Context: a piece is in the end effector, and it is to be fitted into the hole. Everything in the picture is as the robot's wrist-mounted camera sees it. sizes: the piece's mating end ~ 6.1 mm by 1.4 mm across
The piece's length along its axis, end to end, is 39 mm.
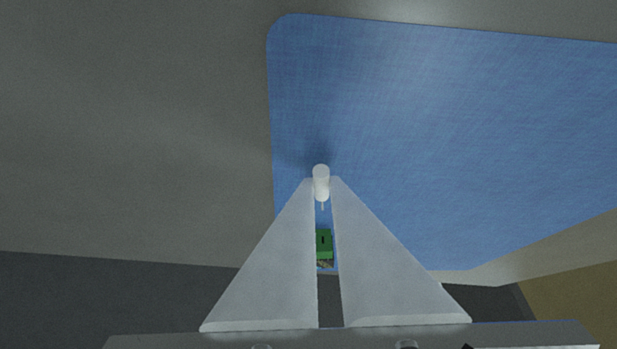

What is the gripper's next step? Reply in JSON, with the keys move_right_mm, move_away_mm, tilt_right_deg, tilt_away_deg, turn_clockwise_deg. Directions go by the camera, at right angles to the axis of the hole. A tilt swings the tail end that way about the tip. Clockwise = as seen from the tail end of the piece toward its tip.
{"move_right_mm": 0.0, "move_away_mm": 0.2, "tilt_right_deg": 0, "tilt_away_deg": 0, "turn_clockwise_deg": 0}
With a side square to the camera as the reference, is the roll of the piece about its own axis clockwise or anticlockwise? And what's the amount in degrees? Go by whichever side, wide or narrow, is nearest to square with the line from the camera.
Unclear from this view: somewhere between 22° clockwise and 12° anticlockwise. A closer look or another angle would help.
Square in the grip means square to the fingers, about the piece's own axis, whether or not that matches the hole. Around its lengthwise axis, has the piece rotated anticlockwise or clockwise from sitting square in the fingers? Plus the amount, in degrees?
Unclear from this view: somewhere between 27° clockwise and 7° anticlockwise. I'd look again from closer, or from another side.
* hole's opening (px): (322, 239)
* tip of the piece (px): (322, 207)
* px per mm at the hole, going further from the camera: 1.1
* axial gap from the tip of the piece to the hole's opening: 56.5 mm
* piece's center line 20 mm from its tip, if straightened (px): (321, 190)
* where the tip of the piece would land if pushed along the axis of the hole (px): (322, 240)
